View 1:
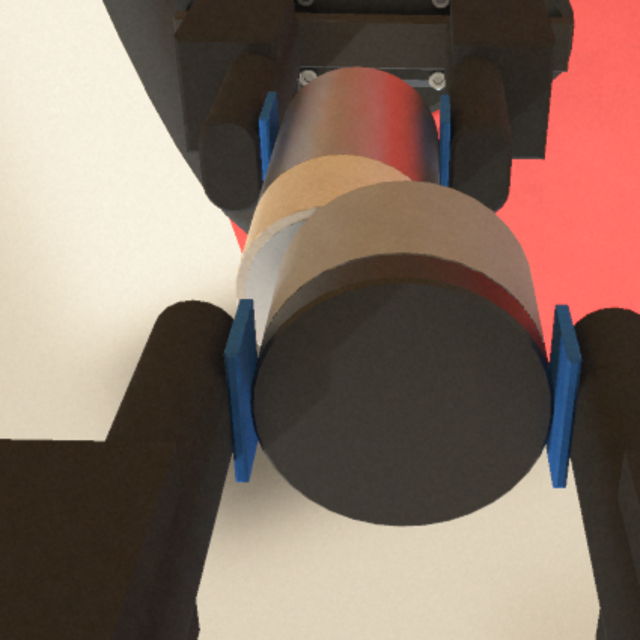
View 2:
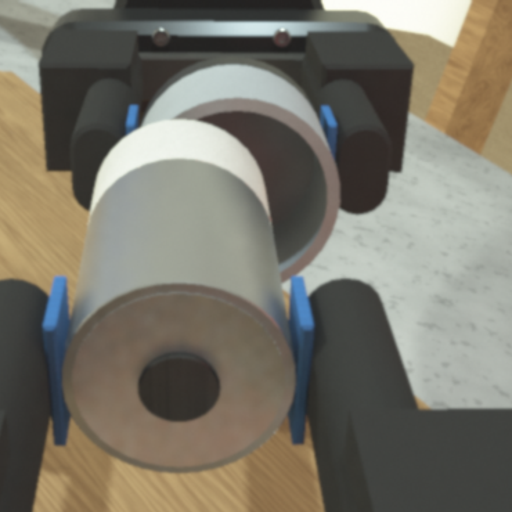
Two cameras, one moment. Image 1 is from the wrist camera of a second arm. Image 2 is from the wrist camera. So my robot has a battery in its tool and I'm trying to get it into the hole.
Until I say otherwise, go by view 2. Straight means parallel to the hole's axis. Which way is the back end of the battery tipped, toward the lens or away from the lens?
Away from the lens

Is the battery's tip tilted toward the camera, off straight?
Yes.

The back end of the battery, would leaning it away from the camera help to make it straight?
No

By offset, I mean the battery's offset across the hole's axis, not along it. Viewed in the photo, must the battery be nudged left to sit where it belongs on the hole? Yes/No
No

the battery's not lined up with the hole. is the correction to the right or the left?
to the right

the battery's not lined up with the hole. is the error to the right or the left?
to the left

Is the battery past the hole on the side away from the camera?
No

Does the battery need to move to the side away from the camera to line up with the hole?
Yes

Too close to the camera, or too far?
Too close.
